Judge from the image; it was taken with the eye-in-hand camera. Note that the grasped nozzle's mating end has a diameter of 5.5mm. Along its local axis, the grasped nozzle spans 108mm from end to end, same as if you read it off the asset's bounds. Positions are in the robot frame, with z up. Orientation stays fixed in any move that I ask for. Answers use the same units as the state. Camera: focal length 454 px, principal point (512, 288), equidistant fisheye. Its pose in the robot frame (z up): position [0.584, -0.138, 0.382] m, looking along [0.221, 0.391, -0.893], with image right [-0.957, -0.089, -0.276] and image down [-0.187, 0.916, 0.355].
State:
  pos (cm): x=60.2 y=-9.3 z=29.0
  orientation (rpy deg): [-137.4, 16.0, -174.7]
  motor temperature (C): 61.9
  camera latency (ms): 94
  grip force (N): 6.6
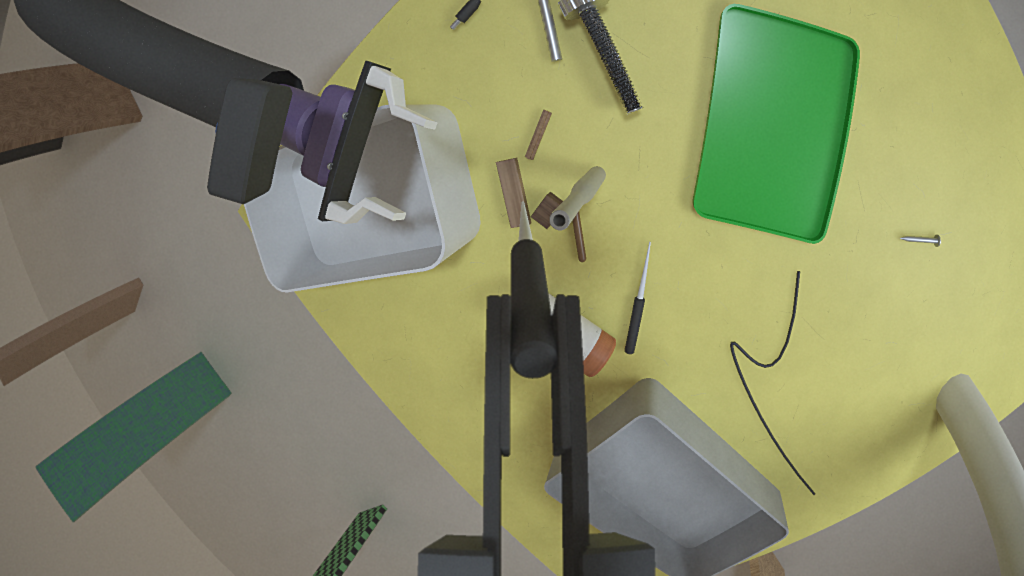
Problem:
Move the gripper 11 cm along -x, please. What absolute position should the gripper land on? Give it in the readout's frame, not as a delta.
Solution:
x=49.2 y=-9.3 z=29.0
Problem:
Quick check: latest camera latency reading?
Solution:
94 ms
